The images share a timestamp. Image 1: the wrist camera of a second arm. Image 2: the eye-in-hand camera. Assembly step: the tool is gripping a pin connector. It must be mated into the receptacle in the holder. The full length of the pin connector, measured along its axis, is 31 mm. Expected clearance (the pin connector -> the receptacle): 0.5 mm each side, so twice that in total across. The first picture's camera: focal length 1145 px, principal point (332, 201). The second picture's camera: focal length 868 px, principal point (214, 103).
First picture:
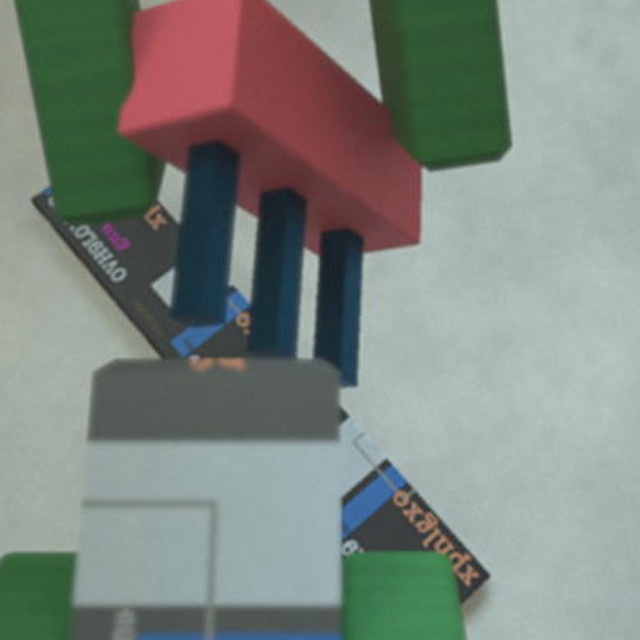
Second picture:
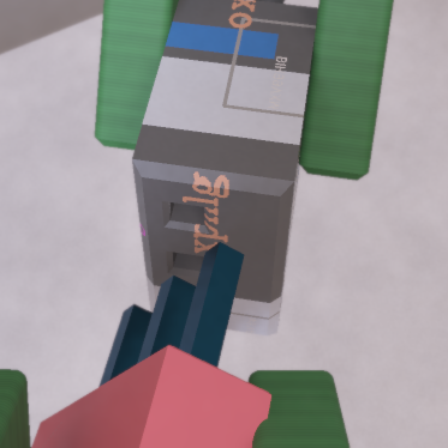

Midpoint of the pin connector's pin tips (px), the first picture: (271, 355)
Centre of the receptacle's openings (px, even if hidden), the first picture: (269, 412)
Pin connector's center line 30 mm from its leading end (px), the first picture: (292, 85)
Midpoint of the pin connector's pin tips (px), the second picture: (178, 285)
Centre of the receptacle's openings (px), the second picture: (188, 265)
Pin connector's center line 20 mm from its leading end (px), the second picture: (136, 431)
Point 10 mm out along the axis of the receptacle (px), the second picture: (173, 331)
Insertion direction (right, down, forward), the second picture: [0.17, -0.74, 0.65]
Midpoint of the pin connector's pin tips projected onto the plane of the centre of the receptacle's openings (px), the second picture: (186, 253)
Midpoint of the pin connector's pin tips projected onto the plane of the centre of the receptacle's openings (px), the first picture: (270, 404)
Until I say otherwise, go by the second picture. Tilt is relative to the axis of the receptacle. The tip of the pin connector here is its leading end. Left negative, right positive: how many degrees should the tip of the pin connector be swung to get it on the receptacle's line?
-3°
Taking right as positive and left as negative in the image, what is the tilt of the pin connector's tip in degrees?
3°
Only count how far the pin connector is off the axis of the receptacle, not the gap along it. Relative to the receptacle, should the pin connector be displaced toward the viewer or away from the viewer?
Away from the viewer
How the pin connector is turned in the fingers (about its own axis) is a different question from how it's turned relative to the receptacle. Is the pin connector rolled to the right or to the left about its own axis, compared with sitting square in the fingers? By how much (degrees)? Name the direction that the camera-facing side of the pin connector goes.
Right, 31°
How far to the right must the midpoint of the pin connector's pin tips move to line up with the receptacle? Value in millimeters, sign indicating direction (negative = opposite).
1
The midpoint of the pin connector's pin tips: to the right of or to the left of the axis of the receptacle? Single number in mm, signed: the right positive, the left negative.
-1
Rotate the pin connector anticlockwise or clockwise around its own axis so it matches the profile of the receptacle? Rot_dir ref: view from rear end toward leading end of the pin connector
Anticlockwise
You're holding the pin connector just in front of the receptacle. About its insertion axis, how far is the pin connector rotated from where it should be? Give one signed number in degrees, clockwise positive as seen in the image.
+31°
